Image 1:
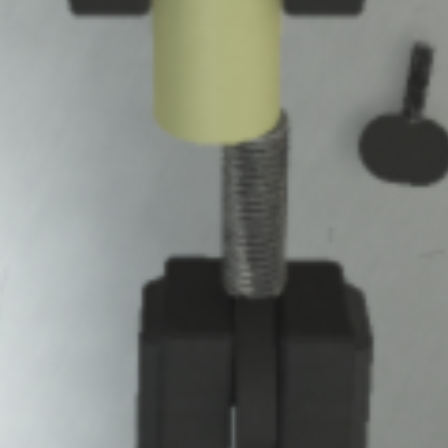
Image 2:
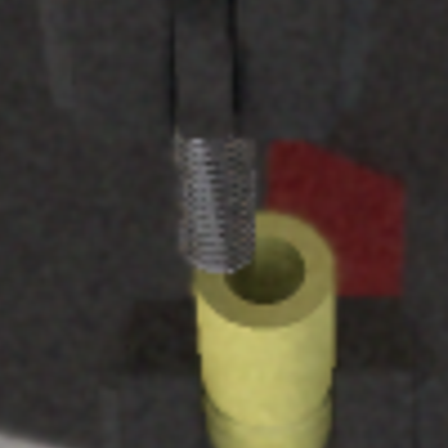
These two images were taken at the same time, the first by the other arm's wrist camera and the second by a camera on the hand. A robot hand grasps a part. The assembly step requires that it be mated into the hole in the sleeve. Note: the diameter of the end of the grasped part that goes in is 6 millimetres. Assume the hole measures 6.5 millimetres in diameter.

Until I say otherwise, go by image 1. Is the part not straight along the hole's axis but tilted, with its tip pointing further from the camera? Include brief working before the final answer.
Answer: Tip at [256, 118]
30 mm back along its center line: [252, 366]
If it were straight, that would be at [253, 394]
The difference has a component of 25.7 px further from the camera
At about 6.86 px/mm, that's 25.7 / 6.86 = 3.7 mm
Its rear end leans asin(3.7 / 30) = 7° that way, so its tip points nearer to the camera
Answer: No

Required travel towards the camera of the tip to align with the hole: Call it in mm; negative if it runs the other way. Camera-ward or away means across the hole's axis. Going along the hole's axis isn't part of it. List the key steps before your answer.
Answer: Image 1: tip at [256, 118], hole at [216, 111]
Image 2: tip at [219, 247], hole at [264, 269]
Let g be the gap along the axis, d the offset away from image 1's camera, and s the offset to the right in image 1
s ≈ 3.5 mm
In image 1 it looks 0.6 mm out along the axis: 0.87 g - 0.5 d + 0.01 s = 0.6
In image 2 it looks 1.8 mm out along the axis: 0.57 g + 0.82 d - 0.01 s = 1.8
Solving: g = 1.4 mm, d = 1.3 mm
Answer: 1.3
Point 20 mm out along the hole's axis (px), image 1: [216, 303]
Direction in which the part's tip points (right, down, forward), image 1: [0.00, -0.87, -0.49]
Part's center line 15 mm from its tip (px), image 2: [211, 107]
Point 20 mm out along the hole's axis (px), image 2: [259, 106]
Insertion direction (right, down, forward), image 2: [0.05, 0.69, 0.72]
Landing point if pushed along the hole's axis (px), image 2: [219, 257]
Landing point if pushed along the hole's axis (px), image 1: [256, 104]

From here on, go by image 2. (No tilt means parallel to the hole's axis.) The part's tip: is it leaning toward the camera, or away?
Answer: toward

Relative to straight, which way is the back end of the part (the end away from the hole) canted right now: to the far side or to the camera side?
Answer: Far side
